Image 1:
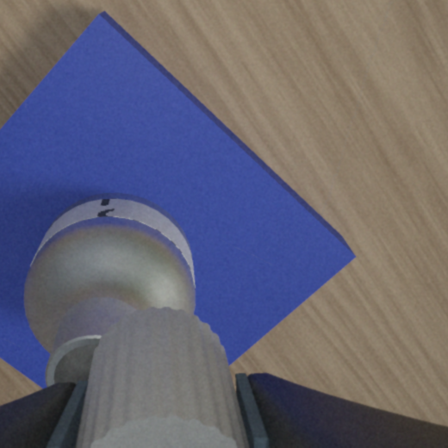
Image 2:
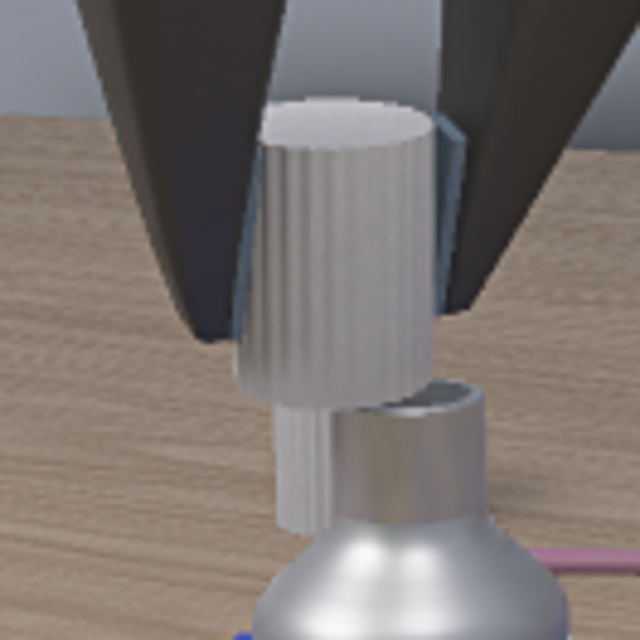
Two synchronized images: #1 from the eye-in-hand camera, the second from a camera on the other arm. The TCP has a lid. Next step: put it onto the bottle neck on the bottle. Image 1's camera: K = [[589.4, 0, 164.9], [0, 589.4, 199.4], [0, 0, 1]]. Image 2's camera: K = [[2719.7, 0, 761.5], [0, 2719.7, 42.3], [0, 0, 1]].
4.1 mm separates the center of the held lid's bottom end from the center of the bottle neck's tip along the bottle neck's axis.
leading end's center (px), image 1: (159, 369)
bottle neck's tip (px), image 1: (95, 380)
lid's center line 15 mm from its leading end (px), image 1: (161, 429)
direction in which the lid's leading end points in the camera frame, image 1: [-0.03, -0.23, 0.97]
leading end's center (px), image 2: (333, 376)
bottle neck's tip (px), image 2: (409, 393)
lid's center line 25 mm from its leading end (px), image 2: (332, 148)
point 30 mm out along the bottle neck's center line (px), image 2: (404, 121)
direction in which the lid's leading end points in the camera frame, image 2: [-0.03, 0.98, 0.22]
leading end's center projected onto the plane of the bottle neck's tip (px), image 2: (333, 414)
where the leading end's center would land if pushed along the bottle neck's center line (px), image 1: (159, 353)
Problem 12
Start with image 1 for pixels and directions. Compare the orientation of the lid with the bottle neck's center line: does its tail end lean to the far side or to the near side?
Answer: near side
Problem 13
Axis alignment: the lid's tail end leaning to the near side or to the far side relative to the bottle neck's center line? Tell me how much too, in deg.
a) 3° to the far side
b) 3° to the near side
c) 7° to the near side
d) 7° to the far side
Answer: c
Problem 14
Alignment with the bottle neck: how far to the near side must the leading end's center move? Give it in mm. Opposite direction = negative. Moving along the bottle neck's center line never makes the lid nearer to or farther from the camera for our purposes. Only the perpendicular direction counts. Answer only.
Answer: -6
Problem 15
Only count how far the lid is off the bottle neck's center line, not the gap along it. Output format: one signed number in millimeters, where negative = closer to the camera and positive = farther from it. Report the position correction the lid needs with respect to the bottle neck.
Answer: 6
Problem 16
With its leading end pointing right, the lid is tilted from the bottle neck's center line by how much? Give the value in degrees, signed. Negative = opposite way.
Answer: -1
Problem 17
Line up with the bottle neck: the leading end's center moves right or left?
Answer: left
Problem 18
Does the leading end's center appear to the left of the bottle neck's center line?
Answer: no
